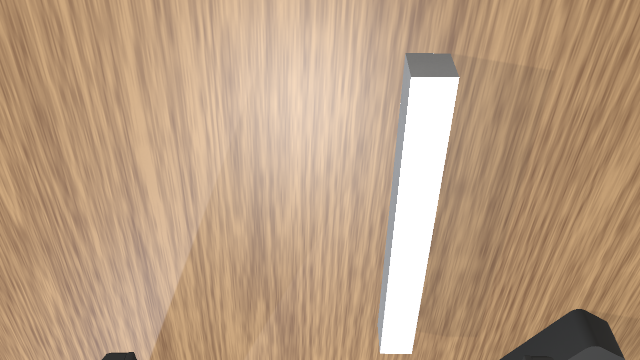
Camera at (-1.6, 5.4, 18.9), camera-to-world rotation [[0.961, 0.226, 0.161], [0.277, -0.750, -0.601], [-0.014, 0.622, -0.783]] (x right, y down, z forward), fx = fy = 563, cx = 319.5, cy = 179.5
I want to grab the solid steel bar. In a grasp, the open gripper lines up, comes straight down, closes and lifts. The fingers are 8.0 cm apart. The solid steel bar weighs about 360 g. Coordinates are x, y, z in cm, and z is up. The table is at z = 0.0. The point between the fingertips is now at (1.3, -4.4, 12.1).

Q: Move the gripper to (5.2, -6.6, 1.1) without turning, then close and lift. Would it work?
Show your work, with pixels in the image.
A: Open fingertips: (306, 166) and (510, 166)
Their height above the table: 1.1 cm
Way in: clear.
The fingers overlap it by 0.7 cm from their tips.
Width at the pads: 1.6 cm
Once gripped, the pads press on it head-on.
Weight: about 360 g
Center of mass: (409, 229), 3.6 cm horizontally from the middle of where it's gripped
The pads can hold that.
Answer: Yes

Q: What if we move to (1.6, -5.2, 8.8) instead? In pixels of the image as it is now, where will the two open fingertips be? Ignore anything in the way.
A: (179, 269) and (483, 271)
